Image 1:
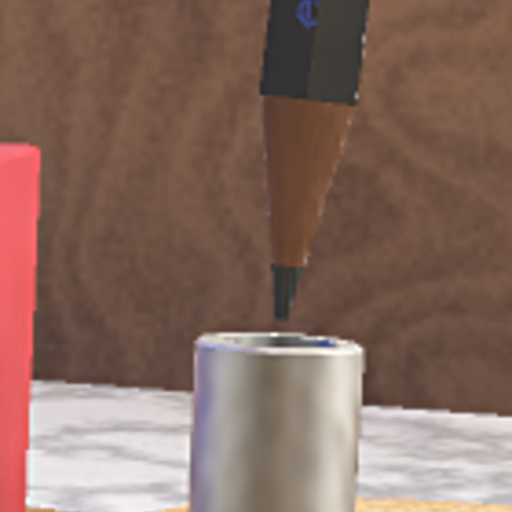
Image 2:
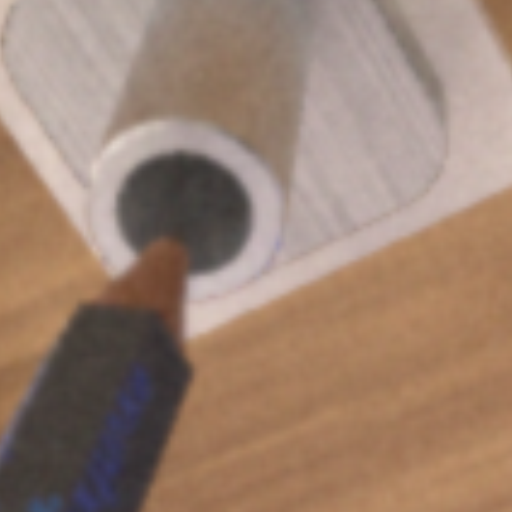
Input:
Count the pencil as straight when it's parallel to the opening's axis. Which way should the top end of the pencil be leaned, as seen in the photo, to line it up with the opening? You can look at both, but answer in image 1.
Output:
Left
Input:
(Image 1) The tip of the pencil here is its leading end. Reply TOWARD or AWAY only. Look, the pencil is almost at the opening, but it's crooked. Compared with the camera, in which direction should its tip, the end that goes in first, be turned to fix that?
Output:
AWAY
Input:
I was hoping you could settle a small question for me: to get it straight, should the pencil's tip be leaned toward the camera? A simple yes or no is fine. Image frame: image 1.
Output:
No
